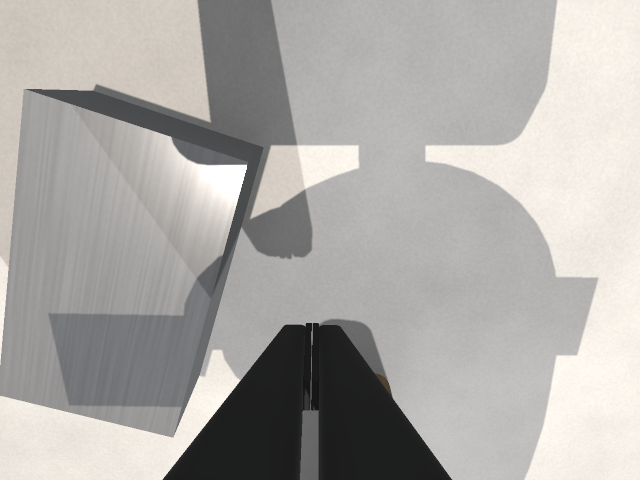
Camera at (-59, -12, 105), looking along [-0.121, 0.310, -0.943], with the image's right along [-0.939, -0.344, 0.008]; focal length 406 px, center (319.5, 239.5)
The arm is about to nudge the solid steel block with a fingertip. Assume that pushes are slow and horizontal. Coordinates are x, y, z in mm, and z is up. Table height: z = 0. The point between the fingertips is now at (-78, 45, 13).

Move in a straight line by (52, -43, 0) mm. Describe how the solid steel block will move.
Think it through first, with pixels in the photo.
The push goes from (312, 336) to (152, 103).
In the photo, it goes mostly up.
The center of mass is at (134, 268).
The push's line passes right of the center of mass.
Pushing up, right of the center of mass, turns it counterclockwise.
Answer: It slides, and turns counterclockwise by about 35° (seen from above).

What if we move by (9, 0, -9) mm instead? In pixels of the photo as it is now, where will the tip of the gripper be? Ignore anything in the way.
(282, 309)
